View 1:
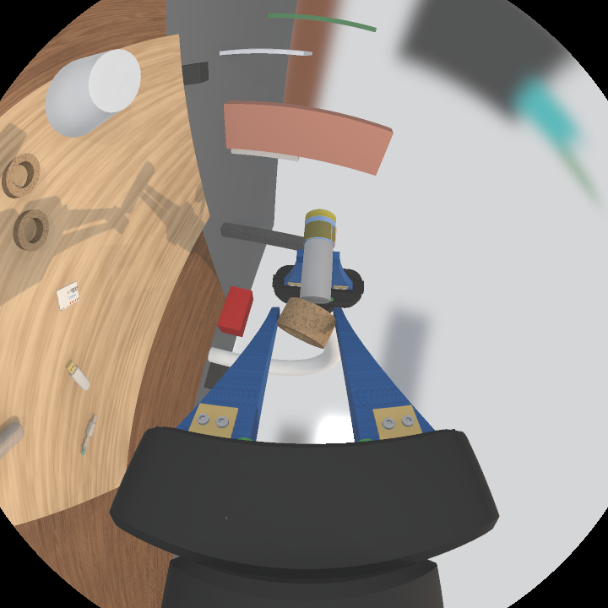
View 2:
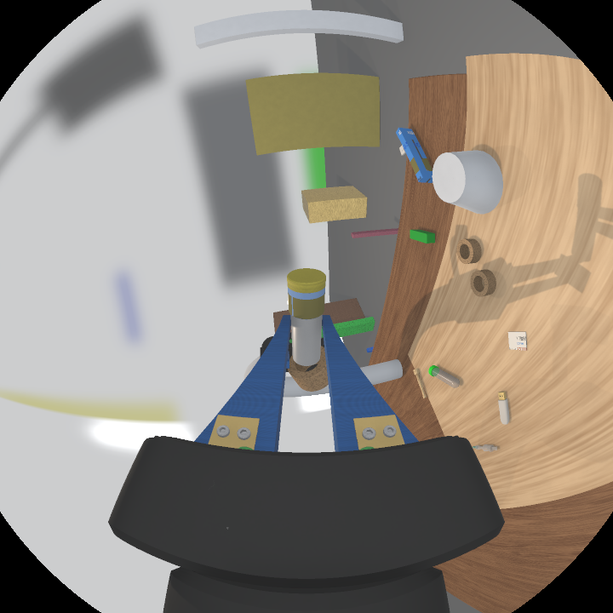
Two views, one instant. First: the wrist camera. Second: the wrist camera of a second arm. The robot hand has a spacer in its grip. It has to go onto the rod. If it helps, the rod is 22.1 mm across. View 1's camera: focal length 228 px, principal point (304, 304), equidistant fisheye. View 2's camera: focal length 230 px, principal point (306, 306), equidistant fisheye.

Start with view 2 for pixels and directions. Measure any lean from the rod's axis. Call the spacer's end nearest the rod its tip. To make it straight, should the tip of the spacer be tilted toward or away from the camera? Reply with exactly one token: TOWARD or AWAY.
AWAY
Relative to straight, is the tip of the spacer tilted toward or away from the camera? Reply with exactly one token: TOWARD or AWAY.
TOWARD
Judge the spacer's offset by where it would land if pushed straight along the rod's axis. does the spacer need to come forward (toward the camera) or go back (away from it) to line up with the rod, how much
forward, 3.2 mm
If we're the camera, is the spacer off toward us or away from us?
away from us
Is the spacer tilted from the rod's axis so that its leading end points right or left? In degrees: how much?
21.8° left
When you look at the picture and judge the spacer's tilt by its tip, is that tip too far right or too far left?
The tip is too far left.
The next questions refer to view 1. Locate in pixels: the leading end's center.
(312, 310)
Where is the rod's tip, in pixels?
(314, 300)
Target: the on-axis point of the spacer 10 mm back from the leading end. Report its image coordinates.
(306, 323)
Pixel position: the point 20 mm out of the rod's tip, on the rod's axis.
(312, 328)
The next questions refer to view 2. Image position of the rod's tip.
(306, 356)
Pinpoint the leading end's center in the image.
(307, 360)
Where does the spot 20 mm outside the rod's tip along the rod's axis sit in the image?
(306, 373)
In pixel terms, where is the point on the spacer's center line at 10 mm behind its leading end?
(311, 367)
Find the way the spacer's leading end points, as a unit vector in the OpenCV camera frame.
[-0.37, -0.75, -0.55]
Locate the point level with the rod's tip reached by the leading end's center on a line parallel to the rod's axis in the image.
(307, 353)
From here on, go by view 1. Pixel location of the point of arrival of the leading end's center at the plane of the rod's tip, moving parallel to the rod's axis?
(313, 299)
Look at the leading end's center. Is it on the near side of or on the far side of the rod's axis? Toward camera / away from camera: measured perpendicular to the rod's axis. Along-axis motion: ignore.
near side
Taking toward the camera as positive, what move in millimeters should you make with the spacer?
-3.2 mm
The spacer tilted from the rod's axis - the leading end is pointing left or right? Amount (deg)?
22.0° right
